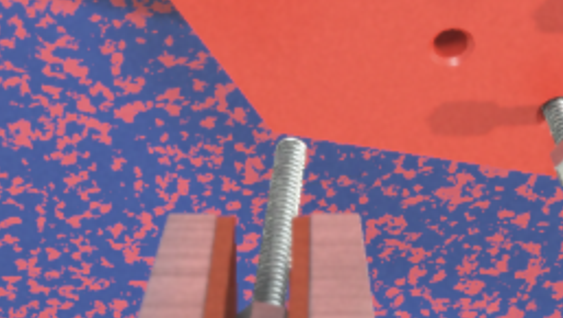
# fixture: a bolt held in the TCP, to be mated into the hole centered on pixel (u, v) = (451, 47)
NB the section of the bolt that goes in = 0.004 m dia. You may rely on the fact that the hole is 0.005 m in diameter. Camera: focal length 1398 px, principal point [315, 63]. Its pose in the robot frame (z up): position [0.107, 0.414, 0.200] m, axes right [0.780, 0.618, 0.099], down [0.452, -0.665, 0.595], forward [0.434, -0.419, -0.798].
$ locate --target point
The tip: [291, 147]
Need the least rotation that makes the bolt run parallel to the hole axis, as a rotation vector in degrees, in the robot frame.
[-8, 7, 0]
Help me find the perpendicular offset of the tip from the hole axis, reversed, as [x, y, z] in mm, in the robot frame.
[14.6, 18.5, 0.0]
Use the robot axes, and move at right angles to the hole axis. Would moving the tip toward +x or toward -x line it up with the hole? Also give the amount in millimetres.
+x, 14.6 mm
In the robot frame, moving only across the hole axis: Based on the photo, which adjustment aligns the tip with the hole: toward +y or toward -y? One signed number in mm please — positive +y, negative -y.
+18.5
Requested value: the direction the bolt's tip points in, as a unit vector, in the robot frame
[0.13, 0.14, -0.98]
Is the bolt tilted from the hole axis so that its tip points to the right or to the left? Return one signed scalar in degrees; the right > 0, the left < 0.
+11
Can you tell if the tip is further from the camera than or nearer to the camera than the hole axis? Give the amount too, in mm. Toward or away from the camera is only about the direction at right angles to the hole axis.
further, 1.0 mm
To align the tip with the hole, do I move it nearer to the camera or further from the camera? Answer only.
nearer
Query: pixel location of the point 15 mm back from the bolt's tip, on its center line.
[279, 229]
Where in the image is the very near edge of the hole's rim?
[448, 32]
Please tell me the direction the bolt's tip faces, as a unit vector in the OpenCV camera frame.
[0.09, -0.62, 0.78]
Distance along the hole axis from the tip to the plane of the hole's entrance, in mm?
12.5 mm
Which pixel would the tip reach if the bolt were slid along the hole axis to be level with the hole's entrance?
[283, 88]
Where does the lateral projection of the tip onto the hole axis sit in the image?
[468, 103]
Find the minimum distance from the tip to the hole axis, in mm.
23.6 mm
